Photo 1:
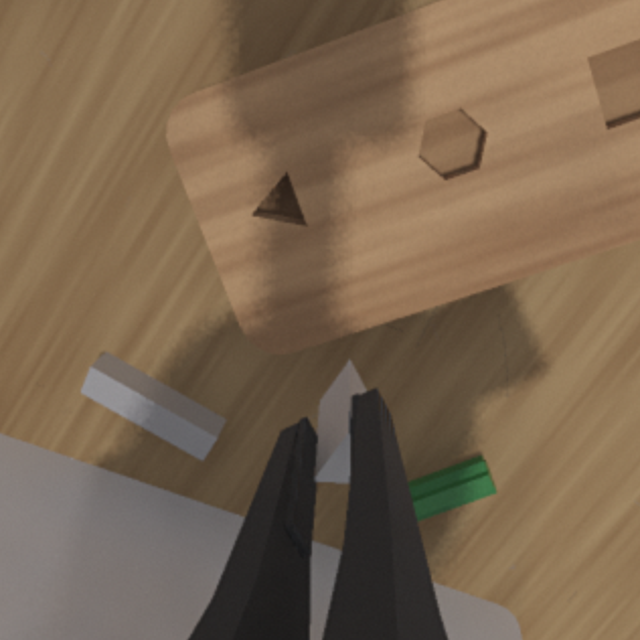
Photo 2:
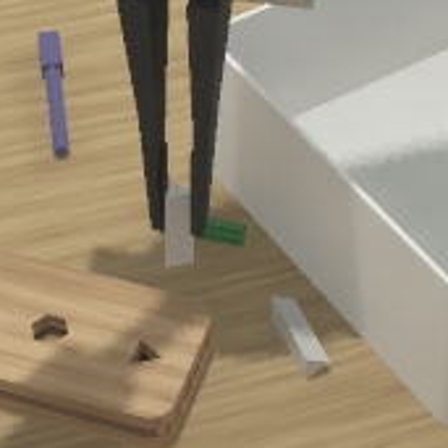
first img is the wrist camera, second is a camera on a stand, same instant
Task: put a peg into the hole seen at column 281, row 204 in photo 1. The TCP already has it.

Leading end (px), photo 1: [348, 388]
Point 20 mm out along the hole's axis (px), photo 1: [268, 220]
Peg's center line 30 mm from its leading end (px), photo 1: [346, 454]
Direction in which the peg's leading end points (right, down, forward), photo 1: [0.00, -0.34, 0.94]
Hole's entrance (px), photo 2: [144, 353]
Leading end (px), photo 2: [177, 259]
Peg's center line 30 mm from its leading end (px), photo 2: [176, 199]
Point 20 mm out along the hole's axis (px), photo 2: [143, 318]
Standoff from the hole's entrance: 10 mm
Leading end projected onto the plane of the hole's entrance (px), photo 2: [177, 275]
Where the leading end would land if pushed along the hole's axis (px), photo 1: [350, 373]
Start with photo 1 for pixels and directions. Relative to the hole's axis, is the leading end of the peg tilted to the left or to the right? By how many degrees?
Left, 3°
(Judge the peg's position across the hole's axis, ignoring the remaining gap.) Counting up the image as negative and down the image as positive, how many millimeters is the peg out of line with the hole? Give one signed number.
+38 mm
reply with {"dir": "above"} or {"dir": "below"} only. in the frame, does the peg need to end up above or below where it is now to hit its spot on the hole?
{"dir": "above"}
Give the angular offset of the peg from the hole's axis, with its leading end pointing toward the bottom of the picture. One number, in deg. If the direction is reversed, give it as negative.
-4
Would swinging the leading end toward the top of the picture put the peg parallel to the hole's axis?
No
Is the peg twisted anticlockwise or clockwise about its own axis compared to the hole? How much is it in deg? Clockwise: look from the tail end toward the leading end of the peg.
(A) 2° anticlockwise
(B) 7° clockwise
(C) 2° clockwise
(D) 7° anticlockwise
D
